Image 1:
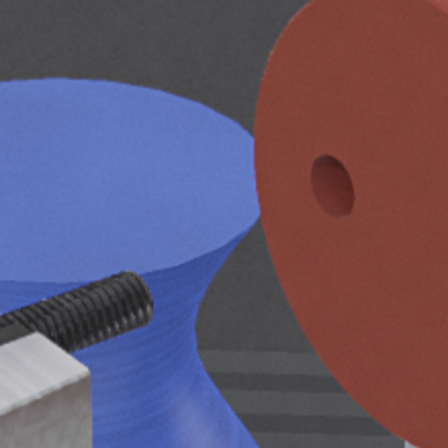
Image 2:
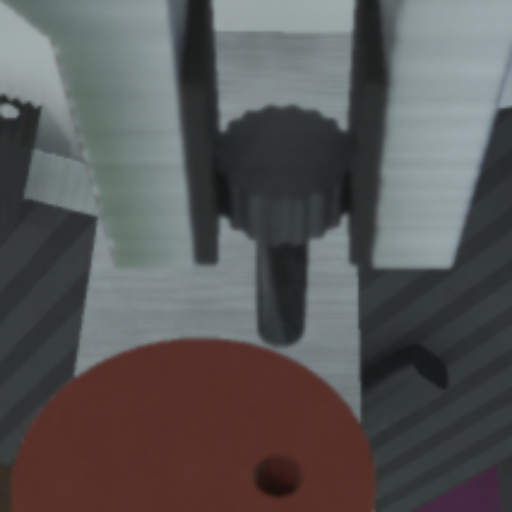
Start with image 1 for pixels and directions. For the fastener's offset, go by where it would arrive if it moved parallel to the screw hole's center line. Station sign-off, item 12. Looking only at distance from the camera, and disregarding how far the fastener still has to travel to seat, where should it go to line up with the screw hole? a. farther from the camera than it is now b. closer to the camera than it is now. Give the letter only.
b
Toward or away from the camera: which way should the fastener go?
Toward the camera
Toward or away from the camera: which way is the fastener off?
Away from the camera
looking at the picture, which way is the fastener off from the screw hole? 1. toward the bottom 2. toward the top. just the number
1
